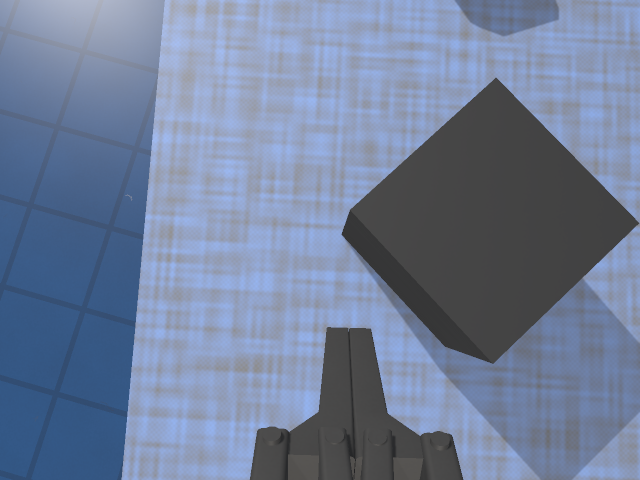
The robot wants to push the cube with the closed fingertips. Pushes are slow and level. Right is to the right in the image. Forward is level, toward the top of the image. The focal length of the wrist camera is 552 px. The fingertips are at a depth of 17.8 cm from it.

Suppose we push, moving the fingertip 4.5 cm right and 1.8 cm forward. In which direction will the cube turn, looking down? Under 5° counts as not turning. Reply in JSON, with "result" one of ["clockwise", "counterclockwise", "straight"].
{"result": "counterclockwise"}

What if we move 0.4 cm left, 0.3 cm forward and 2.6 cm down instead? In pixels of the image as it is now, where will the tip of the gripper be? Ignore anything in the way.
(332, 335)

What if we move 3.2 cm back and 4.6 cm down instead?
(341, 422)
